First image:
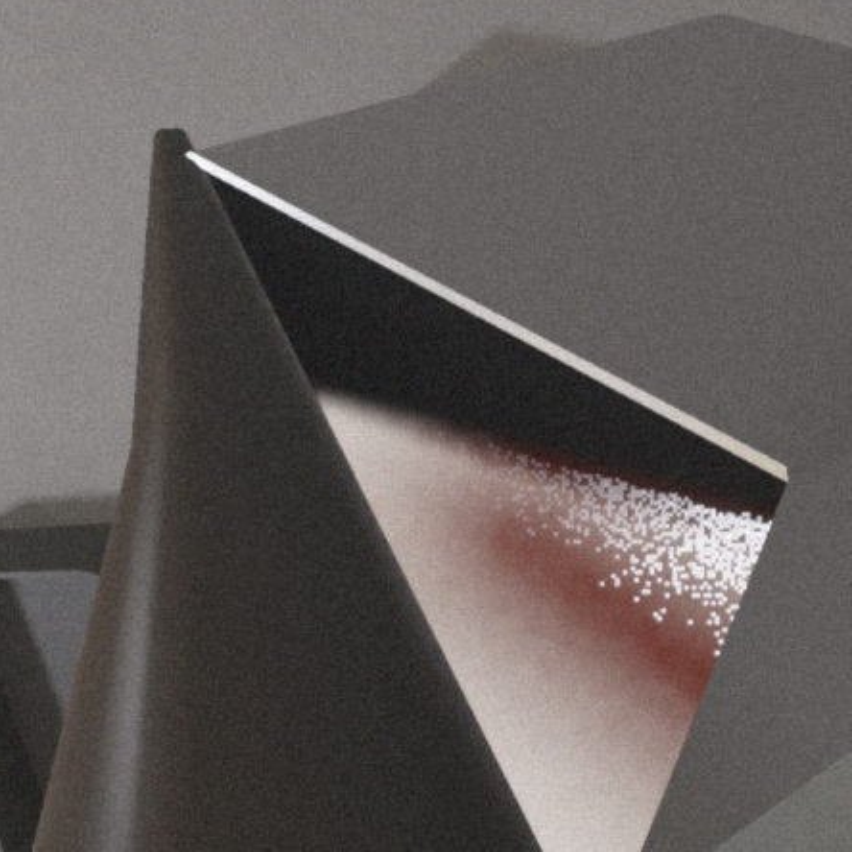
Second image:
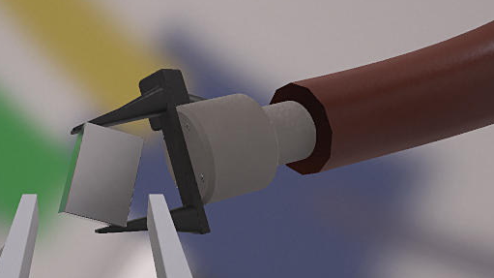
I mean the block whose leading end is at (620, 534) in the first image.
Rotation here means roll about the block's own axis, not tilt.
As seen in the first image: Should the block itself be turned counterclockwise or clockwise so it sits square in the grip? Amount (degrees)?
28° clockwise
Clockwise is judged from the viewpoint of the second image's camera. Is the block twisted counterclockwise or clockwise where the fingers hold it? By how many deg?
28° clockwise
